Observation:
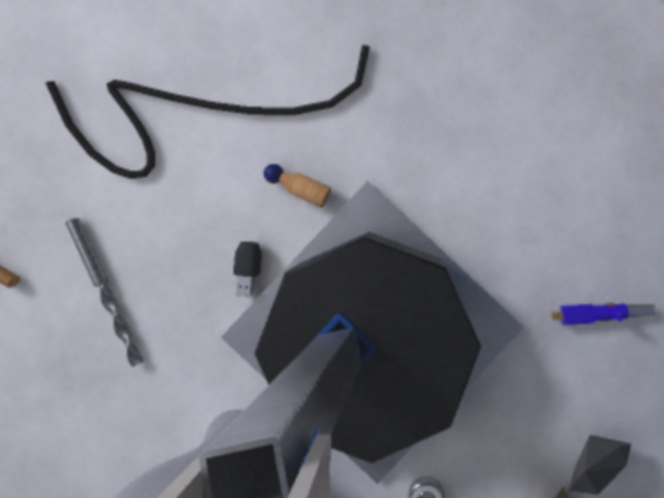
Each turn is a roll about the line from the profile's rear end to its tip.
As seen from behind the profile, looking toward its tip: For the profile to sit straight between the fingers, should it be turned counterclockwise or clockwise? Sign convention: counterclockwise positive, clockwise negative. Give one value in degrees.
-12

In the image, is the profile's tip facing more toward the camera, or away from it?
Away

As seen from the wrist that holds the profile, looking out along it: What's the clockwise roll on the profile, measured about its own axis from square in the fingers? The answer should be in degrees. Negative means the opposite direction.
-12
